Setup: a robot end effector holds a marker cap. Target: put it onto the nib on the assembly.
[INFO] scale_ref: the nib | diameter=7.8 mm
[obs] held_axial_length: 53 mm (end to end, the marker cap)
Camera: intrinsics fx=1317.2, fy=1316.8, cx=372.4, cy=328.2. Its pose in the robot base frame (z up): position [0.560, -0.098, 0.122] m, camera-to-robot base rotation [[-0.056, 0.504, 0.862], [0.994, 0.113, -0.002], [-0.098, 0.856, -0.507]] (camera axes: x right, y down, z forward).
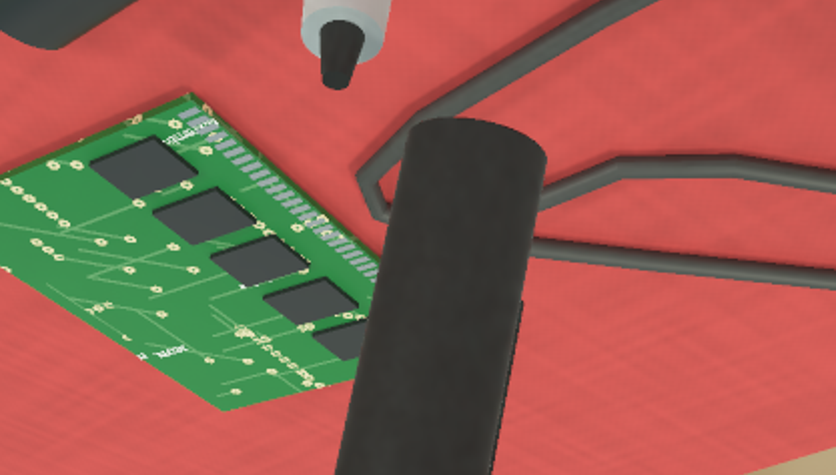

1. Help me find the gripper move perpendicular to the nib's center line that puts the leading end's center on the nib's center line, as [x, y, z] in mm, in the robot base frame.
[-3.3, -12.3, 0.0]
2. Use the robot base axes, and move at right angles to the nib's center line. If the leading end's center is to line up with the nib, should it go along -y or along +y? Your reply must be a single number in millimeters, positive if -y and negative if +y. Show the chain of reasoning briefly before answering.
Move right ≈ -12.3 mm, along [-0.01, 1.00, 0.00]
Move farther from the camera ≈ -3.3 mm, along [1.00, 0.01, 0.00]
y: -12.3 × 1.0 + -3.3 × 0.01 = -12.3 mm
Answer: 12.3
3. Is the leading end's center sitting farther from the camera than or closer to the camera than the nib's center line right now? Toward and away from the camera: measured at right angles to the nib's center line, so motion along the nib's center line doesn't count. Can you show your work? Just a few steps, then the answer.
Leading end at (477, 145), nib at (335, 80)
Gap along the axis ≈ 2.5 mm
Pushed straight on, it lands at (479, 122)
Its miss has a component of 26.3 px farther from the camera
Scale that way ≈ 7.87 px/mm
Offset = 26.3 / 7.87 = 3.3 mm
Answer: farther
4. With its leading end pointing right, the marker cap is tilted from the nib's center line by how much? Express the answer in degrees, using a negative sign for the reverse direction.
6
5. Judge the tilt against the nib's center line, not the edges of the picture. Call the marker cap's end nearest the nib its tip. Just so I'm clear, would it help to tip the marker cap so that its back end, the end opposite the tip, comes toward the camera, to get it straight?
Yes
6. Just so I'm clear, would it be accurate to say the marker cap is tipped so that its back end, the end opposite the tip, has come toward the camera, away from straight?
No
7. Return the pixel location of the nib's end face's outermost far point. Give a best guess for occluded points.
(335, 89)
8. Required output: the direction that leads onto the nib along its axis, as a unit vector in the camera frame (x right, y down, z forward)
[0.10, -0.86, 0.51]
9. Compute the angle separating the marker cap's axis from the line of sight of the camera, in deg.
68°
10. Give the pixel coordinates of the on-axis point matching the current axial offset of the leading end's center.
(332, 103)
